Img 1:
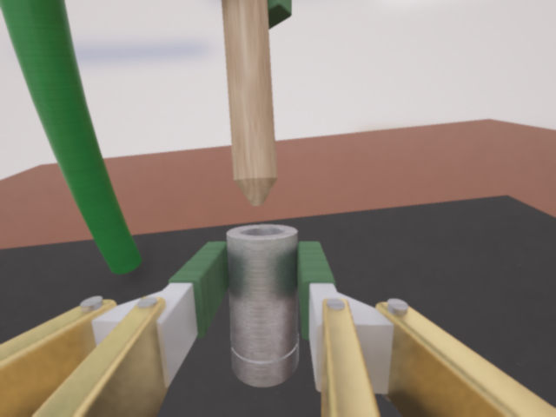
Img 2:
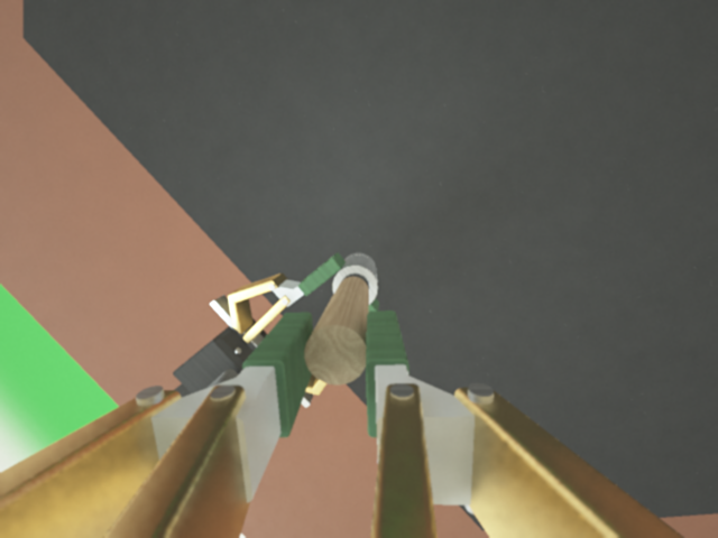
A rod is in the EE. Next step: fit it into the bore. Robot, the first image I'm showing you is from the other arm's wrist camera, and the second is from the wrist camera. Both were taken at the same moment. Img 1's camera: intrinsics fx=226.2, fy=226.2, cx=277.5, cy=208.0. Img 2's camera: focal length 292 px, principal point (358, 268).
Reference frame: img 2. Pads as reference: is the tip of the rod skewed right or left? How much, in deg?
0 degrees

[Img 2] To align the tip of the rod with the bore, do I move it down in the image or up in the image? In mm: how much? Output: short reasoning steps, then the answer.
Tip at (354, 288), bore at (355, 287)
Gap along the axis ≈ 11.9 mm
Pushed straight in, it lands at (355, 284)
Its miss has a component of 3.8 px up in the image
Scale that way ≈ 1.32 px/mm
Offset = 3.8 / 1.32 = 2.9 mm
So: down, 2.9 mm

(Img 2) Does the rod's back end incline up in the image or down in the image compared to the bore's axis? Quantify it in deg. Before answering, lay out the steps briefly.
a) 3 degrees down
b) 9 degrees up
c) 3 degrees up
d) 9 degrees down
Tip at (354, 288)
50 mm back along its center line: (348, 307)
If it were straight, that would be at (349, 312)
The difference has a component of 5.2 px up in the image
At about 1.82 px/mm, that's 5.2 / 1.82 = 2.9 mm
Its back end leans asin(2.9 / 50) = 3° that way, so its tip points down in the image
So: c

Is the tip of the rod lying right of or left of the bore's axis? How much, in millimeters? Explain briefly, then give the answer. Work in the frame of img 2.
Tip at (354, 288), bore at (355, 287)
Gap along the axis ≈ 11.9 mm
Pushed straight in, it lands at (355, 284)
Its miss has a component of 0.0 px left
Scale that way ≈ 1.36 px/mm
Offset = 0.0 / 1.36 = 0.0 mm
So: 0.0 mm

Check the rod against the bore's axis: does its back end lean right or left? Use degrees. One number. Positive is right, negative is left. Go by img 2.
0
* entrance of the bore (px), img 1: (262, 230)
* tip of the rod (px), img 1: (257, 205)
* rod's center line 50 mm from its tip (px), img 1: (250, 98)
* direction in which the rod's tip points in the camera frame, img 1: [0.06, 1.00, 0.06]
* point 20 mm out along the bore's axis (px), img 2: (353, 295)
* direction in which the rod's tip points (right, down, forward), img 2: [0.04, -0.14, 0.99]
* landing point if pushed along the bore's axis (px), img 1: (258, 229)

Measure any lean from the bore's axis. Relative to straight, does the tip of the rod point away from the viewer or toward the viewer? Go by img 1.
toward
